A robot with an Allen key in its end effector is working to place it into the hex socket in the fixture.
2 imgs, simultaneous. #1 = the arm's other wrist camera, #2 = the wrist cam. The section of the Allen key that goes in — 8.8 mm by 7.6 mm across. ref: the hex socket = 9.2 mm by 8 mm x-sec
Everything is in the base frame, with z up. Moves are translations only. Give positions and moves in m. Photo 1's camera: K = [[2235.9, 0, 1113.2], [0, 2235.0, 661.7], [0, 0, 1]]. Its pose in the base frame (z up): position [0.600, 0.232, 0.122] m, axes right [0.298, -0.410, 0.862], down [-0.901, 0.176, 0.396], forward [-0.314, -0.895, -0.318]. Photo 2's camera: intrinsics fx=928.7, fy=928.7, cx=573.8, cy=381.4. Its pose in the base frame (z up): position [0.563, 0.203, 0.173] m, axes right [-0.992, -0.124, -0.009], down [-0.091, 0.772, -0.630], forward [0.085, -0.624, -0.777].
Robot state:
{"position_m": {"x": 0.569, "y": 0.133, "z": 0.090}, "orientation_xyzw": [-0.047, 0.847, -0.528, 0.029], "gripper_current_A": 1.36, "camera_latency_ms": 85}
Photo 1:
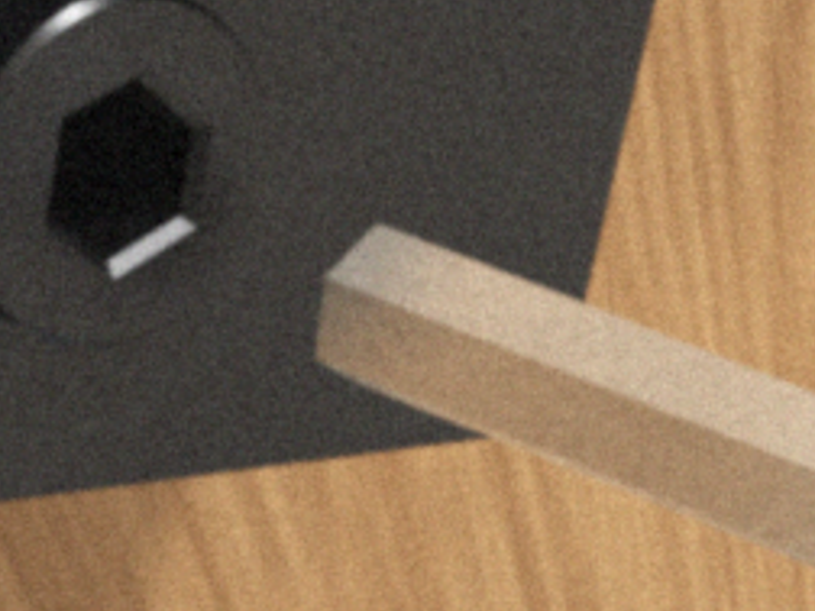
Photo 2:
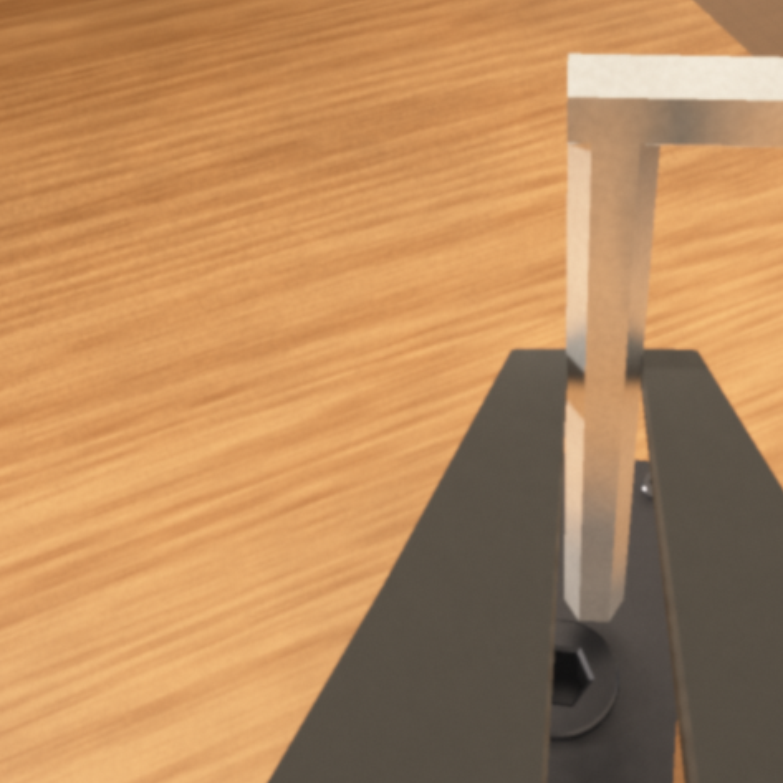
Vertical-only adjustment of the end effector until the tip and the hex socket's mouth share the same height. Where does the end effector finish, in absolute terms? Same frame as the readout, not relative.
{"x": 0.569, "y": 0.133, "z": 0.083}
